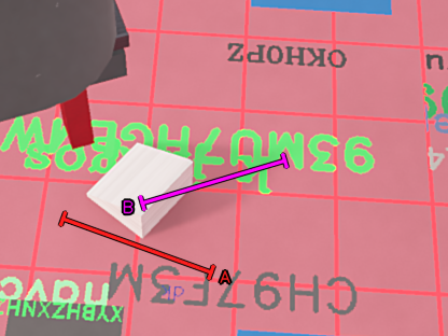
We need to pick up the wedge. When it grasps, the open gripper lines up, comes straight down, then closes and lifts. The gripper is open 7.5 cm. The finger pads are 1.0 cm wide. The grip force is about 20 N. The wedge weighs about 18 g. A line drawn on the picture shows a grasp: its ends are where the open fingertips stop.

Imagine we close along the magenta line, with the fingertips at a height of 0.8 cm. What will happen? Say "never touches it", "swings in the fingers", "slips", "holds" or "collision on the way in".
collision on the way in
